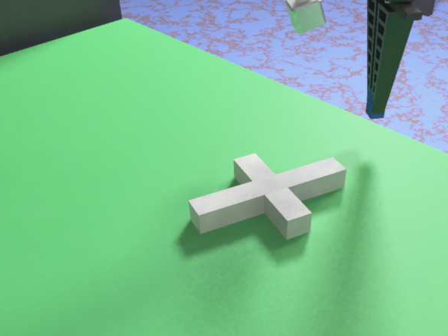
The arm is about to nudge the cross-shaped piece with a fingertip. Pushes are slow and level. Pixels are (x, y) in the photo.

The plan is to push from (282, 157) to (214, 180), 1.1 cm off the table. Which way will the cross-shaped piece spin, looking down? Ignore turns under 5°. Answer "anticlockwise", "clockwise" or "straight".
anticlockwise
